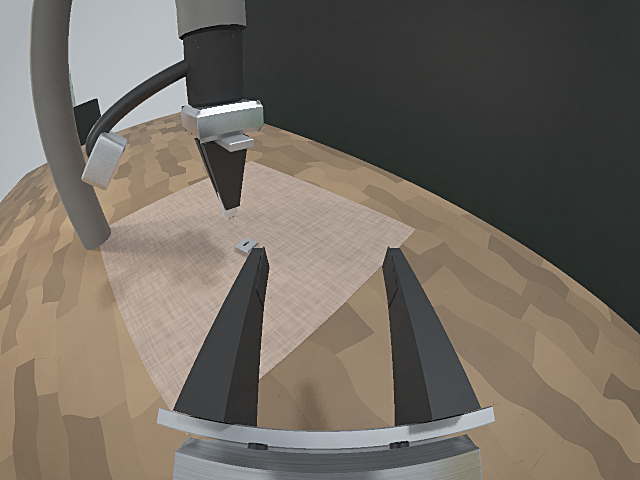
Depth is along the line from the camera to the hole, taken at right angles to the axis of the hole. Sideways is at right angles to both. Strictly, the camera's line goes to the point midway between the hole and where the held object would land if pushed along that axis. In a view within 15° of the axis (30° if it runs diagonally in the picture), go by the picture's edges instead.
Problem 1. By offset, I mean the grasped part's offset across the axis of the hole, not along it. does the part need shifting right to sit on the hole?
yes
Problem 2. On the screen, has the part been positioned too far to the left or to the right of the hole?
It has been positioned too far to the left.
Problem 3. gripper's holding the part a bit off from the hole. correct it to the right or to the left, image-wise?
to the right
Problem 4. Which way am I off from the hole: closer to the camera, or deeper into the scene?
Closer to the camera.
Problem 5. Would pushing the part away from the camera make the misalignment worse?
No
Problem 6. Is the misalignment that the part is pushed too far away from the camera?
No
